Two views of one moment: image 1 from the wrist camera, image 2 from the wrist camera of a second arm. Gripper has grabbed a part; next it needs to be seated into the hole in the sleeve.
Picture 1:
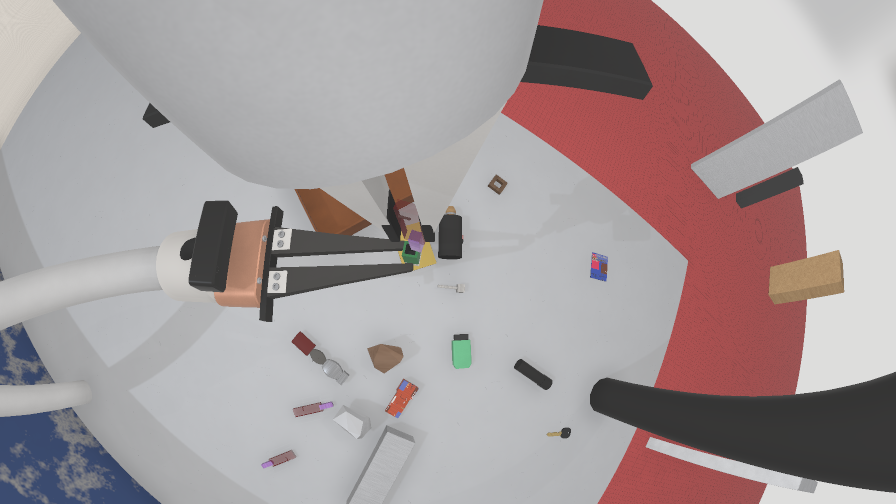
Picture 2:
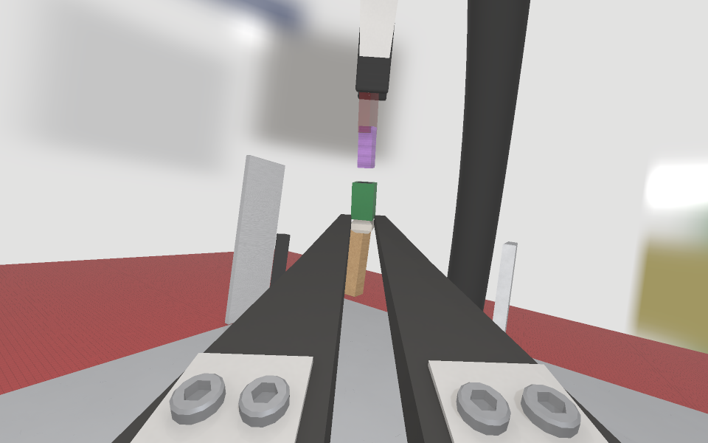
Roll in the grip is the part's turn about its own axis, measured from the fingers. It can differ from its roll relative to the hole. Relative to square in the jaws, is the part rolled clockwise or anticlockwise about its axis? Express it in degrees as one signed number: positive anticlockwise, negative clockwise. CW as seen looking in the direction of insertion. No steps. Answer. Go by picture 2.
-17.2
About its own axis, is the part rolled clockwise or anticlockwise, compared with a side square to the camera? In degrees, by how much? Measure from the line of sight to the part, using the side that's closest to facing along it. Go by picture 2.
Unclear from this view: probably between 42.0 degrees clockwise and 8.0 degrees clockwise. A closer look or another angle would help.
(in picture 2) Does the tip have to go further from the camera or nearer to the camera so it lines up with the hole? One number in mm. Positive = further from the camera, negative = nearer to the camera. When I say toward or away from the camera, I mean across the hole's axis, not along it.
-5.3
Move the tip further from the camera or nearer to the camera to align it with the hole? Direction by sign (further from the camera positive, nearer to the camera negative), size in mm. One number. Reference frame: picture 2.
-5.3
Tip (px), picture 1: (418, 246)
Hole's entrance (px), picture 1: (410, 249)
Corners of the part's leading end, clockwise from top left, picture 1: (414, 240), (424, 243), (421, 252), (411, 249)
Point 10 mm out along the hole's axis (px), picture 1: (409, 244)
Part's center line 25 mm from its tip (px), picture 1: (414, 232)
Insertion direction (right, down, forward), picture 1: [-0.02, 0.29, 0.96]
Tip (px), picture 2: (366, 167)
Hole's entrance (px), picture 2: (365, 182)
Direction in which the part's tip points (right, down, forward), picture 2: [-0.04, 0.98, 0.22]
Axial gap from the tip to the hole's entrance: 6.7 mm
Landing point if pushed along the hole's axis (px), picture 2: (365, 181)
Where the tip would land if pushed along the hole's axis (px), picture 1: (418, 249)
